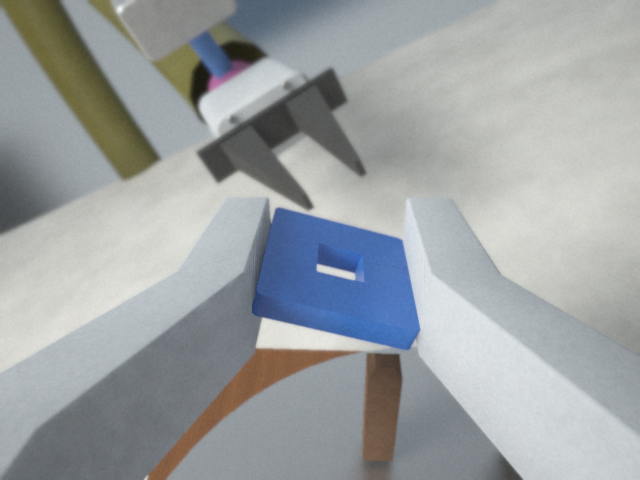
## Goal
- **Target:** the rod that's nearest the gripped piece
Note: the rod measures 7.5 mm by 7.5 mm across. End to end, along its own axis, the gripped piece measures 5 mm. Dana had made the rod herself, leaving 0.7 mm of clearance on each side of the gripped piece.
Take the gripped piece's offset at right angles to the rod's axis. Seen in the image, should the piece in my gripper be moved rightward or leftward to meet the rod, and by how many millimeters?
Rightward, 11 mm

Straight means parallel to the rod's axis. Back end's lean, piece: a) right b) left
a

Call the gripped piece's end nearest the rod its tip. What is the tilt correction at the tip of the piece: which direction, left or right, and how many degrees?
Right, 16.4°

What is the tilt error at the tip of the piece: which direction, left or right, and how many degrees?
Left, 16.4°

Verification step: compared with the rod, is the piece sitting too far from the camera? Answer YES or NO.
NO
